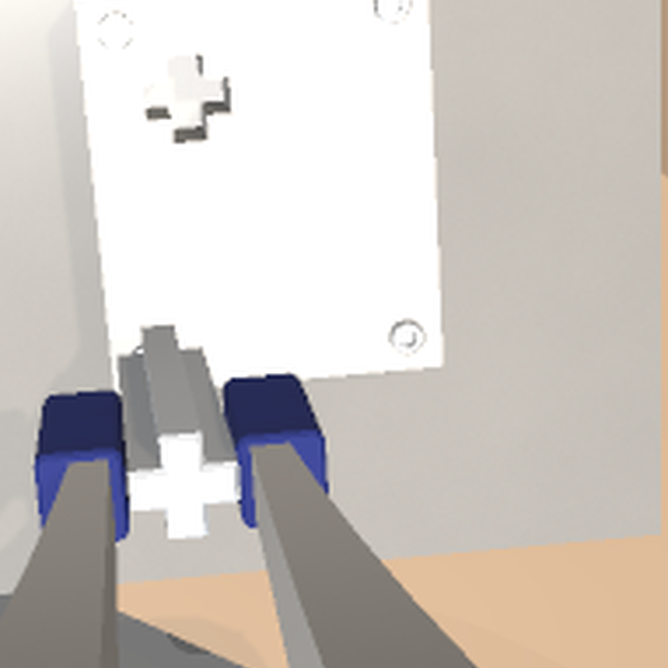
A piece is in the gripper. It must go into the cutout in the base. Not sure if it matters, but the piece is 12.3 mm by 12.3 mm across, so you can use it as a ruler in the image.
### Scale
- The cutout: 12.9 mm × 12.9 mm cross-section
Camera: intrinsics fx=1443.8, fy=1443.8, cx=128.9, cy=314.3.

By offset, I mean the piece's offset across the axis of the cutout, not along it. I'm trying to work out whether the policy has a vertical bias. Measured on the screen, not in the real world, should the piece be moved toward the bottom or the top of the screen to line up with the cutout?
Top

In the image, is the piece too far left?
Yes
